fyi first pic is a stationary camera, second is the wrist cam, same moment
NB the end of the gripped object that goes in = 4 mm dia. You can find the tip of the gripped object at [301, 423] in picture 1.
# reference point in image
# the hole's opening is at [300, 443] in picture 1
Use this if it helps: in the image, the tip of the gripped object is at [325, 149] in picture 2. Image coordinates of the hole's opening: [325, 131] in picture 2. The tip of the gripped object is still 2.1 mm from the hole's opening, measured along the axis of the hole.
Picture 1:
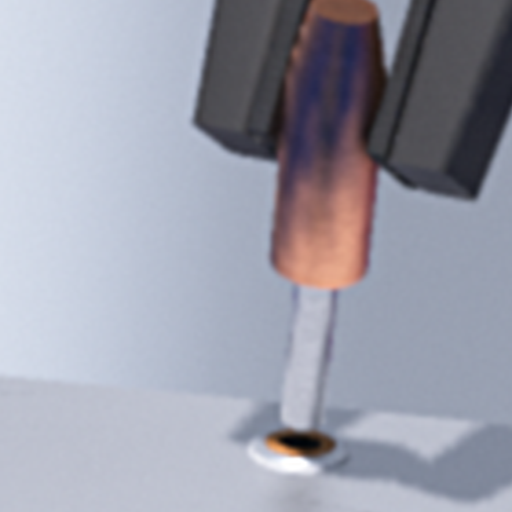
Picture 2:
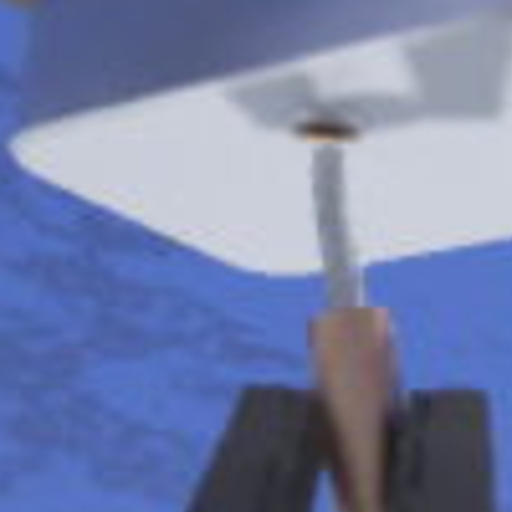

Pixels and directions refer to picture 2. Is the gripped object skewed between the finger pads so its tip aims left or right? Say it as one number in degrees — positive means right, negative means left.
-9.8
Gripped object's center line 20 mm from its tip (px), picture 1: [320, 243]
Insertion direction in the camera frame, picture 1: [-0.13, 0.89, 0.45]
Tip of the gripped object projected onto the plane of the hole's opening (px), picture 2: [326, 131]
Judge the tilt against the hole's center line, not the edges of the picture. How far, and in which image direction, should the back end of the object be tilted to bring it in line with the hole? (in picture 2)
9.0° to the left
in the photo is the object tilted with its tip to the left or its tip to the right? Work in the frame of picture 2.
left
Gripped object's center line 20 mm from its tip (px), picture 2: [350, 335]
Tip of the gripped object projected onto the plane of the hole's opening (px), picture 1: [301, 443]
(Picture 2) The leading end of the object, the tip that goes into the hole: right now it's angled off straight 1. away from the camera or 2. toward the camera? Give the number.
2
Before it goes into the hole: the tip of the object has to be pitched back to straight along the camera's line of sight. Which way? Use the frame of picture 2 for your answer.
Away from the lens
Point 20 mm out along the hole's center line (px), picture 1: [310, 245]
